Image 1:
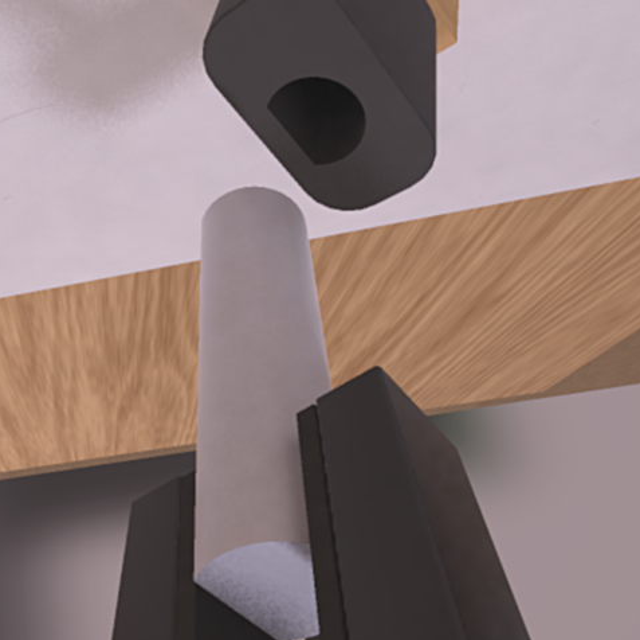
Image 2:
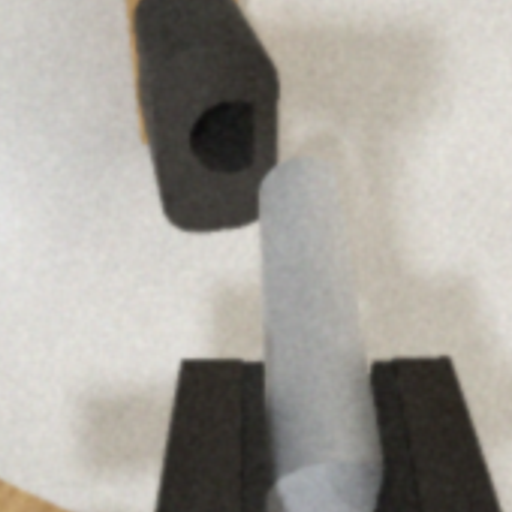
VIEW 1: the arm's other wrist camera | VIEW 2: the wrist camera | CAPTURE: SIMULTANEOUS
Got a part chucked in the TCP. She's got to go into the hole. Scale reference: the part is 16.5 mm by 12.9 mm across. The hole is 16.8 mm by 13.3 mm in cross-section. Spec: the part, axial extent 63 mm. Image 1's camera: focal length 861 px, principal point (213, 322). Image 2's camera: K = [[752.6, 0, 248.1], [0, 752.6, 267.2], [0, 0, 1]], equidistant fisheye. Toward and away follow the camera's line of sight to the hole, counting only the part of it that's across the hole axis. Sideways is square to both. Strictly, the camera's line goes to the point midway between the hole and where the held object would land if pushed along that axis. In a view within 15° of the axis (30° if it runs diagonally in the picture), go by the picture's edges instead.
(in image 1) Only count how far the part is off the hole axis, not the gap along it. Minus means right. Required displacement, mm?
-6 mm
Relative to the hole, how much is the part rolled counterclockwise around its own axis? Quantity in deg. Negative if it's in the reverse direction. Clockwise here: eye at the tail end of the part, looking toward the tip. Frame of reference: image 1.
0
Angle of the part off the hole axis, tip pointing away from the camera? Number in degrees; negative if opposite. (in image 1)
+8
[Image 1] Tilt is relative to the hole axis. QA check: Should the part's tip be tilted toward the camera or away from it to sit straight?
The tip should be tilted 8° toward the camera.
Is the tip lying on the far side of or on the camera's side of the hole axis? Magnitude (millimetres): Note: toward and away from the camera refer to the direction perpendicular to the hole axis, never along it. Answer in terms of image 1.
6 mm to the far side
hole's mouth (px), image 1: (314, 122)
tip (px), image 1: (253, 233)
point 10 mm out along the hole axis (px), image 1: (308, 157)
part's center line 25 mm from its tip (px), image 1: (259, 338)
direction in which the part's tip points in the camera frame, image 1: [0.00, -0.63, 0.78]
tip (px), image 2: (305, 196)
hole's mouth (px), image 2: (230, 137)
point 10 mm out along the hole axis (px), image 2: (241, 163)
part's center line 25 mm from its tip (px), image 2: (315, 288)
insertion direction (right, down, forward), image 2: [-0.21, -0.63, 0.75]
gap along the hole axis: 23 mm
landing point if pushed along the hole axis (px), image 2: (273, 133)
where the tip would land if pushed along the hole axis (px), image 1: (272, 147)
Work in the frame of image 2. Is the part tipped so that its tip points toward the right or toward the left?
Its tip points toward the right.
